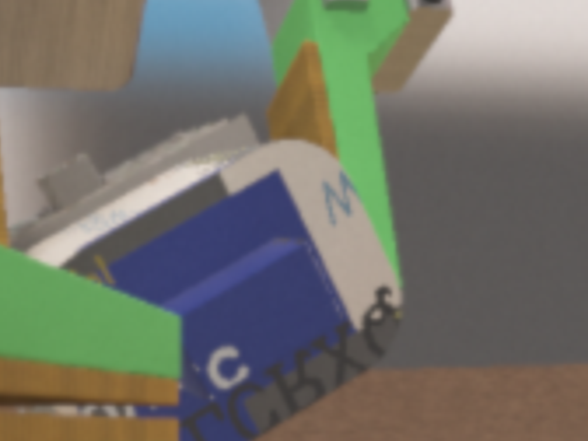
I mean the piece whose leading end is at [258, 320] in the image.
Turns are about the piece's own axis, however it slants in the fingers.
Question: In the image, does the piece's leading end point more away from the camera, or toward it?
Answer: toward
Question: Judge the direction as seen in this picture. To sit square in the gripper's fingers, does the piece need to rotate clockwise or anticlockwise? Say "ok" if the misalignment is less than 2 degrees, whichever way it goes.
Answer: clockwise
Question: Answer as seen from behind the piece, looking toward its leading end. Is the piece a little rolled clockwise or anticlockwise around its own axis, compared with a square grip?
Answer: clockwise
